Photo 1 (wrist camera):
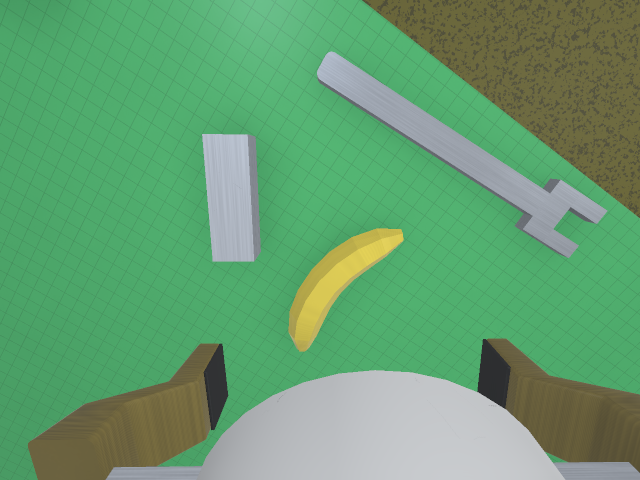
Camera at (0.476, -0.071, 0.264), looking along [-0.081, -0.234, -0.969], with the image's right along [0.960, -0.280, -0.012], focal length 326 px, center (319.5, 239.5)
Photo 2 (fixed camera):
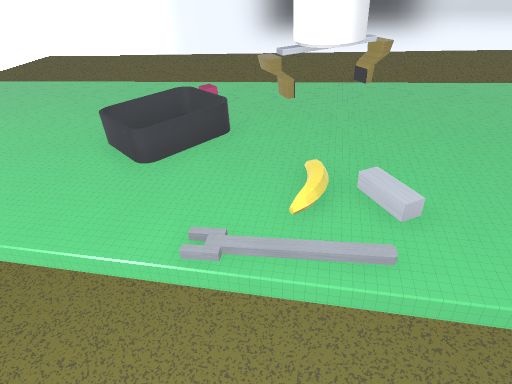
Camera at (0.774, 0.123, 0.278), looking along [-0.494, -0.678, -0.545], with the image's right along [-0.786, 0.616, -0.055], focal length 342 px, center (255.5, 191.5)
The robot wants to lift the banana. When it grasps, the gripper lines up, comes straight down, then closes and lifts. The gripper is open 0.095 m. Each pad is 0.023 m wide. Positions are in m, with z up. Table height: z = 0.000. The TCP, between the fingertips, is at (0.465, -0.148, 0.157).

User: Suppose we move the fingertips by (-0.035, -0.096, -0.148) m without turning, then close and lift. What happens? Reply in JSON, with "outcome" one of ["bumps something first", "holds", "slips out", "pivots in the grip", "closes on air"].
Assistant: {"outcome": "closes on air"}
